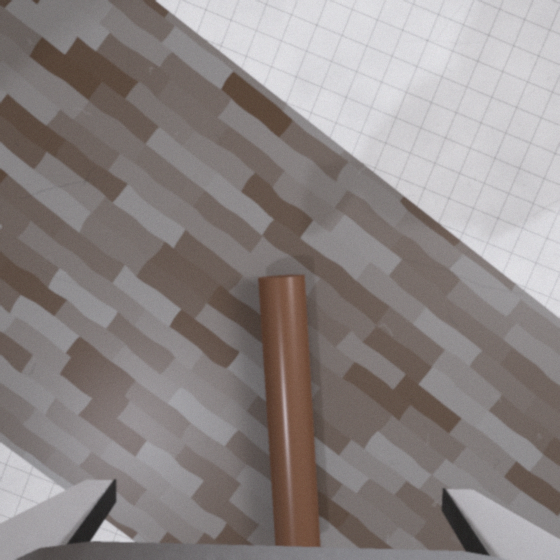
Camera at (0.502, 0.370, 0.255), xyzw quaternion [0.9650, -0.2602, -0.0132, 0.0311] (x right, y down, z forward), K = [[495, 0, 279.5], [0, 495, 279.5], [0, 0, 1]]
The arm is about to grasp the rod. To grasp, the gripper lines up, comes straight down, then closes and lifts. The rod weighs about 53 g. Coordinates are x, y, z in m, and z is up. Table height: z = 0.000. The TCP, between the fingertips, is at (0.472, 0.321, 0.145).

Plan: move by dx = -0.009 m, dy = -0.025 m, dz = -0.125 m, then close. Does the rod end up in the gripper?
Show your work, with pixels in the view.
Open fingertips: (213, 416) and (368, 420)
Their height above the table: 0.020 m
Way in: clear.
The fingers overlap it by 0.004 m from their tips.
They meet a corner or a slope.
That's too steep for friction to hold.
Answer: No

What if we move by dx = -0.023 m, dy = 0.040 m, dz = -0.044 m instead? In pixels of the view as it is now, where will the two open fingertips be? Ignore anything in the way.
(35, 350) and (272, 355)
